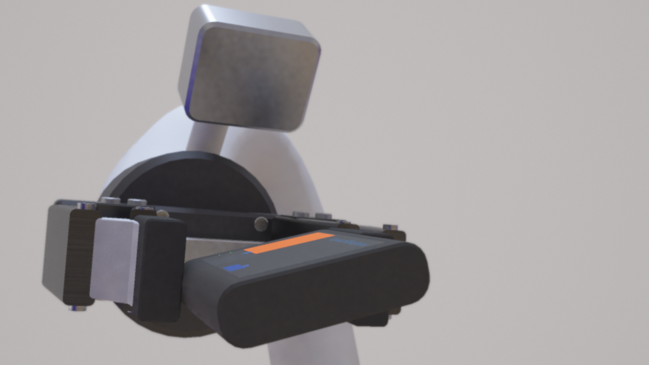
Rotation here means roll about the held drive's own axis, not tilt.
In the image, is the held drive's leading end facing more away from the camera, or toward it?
Toward
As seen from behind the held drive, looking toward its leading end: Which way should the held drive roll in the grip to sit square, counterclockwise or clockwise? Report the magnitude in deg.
16° counterclockwise
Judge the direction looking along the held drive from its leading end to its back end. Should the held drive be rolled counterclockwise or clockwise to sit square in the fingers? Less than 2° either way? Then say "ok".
Clockwise
